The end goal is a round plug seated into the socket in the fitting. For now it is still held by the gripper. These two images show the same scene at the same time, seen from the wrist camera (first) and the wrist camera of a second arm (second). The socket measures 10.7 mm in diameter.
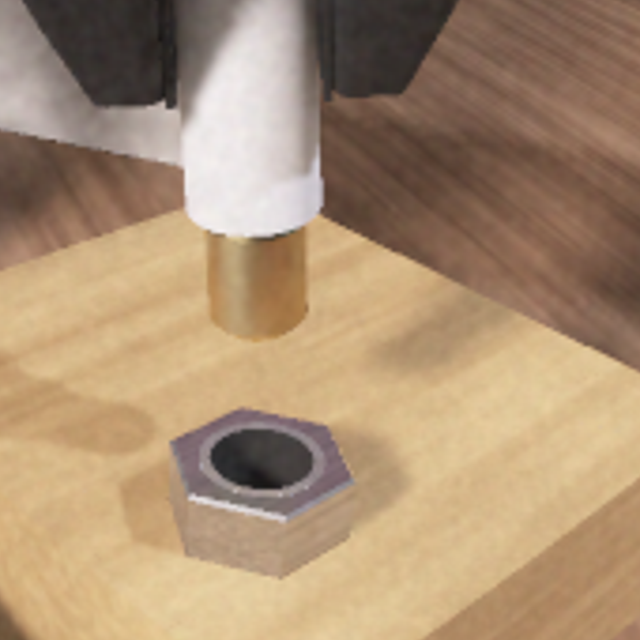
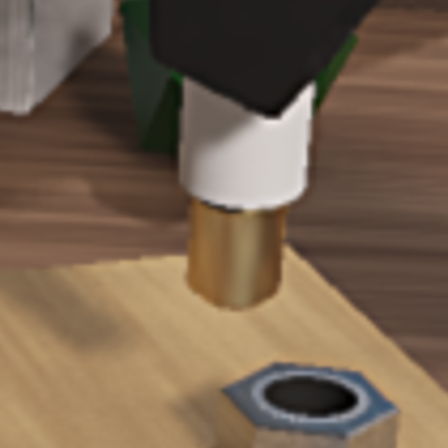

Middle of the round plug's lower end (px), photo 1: (259, 323)
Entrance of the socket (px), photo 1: (261, 458)
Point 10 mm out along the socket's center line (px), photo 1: (267, 377)
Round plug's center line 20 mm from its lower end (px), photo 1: (251, 149)
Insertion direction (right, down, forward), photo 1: [-0.07, 0.89, 0.44]
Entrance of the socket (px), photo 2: (310, 396)
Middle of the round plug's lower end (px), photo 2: (232, 294)
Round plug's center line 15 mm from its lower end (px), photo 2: (242, 170)
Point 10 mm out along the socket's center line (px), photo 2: (318, 313)
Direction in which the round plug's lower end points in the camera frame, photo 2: [-0.08, 0.84, 0.54]
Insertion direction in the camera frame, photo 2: [-0.08, 0.89, 0.45]
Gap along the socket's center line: 10 mm
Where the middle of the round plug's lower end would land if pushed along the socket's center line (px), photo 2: (225, 381)
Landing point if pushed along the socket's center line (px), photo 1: (254, 405)
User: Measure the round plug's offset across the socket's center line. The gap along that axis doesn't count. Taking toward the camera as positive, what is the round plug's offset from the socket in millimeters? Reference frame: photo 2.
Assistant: -2 mm
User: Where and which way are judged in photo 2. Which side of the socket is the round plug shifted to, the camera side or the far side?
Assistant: The far side, 2 mm.
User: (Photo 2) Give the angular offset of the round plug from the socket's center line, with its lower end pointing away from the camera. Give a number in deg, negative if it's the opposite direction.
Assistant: +6
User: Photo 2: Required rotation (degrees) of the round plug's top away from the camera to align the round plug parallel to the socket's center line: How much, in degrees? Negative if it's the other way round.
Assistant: +6
